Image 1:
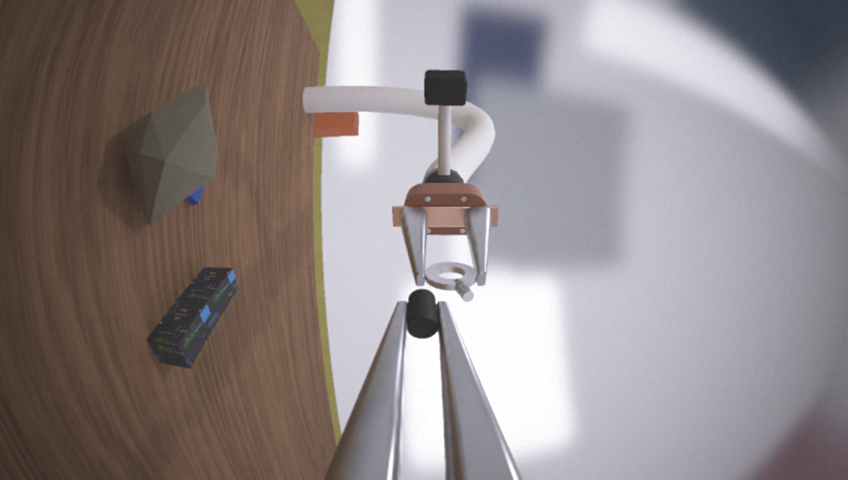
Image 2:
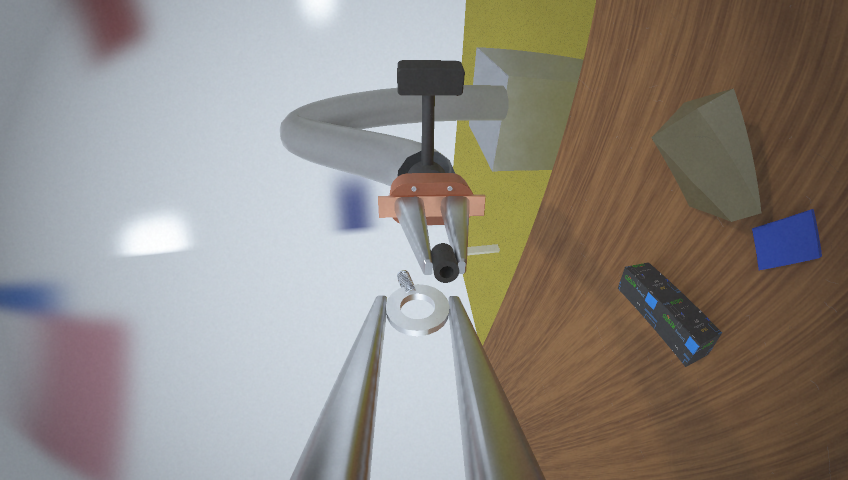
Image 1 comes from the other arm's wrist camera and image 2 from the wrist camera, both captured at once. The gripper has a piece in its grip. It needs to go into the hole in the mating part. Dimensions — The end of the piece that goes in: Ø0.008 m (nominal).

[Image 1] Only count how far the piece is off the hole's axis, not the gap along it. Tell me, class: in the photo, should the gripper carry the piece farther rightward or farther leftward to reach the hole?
It should carry it farther leftward.
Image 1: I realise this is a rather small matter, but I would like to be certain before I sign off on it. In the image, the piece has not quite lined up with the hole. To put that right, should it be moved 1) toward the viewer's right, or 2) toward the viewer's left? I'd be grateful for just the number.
2
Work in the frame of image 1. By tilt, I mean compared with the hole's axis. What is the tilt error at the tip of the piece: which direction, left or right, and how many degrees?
Right, 16.0°
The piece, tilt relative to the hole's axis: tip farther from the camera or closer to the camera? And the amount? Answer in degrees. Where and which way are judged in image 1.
6.3° closer
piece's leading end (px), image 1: x=468, y=297
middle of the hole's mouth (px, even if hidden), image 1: x=421, y=299
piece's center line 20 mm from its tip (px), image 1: x=456, y=281
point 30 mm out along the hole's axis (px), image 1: x=421, y=270
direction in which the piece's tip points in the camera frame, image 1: [0.28, 0.33, -0.90]
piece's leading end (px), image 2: x=402, y=274
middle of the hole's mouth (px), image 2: x=446, y=272
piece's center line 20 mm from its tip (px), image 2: x=412, y=297
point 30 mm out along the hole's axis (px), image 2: x=453, y=302
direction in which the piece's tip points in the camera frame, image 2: [-0.32, -0.55, 0.77]
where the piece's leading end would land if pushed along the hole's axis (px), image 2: x=402, y=273
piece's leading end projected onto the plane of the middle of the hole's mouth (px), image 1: x=469, y=298
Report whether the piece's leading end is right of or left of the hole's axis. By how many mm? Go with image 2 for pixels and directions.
26.8 mm left
